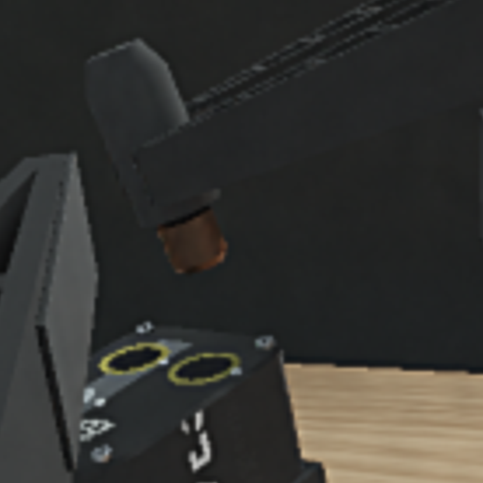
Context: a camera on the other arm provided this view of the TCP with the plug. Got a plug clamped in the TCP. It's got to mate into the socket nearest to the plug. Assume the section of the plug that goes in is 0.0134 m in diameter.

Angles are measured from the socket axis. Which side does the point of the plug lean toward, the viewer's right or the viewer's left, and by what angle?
The viewer's right, 10°
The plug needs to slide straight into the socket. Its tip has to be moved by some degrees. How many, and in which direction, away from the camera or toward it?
6 degrees, away from the camera.
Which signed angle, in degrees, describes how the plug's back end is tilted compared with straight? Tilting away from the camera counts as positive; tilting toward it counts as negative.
+6°
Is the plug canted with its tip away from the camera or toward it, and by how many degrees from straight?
Tip toward the camera, 6°
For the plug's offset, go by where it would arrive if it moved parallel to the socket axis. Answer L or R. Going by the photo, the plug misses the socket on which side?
R
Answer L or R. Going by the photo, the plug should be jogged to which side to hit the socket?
L
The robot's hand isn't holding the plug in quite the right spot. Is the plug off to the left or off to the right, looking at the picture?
It's off to the right.
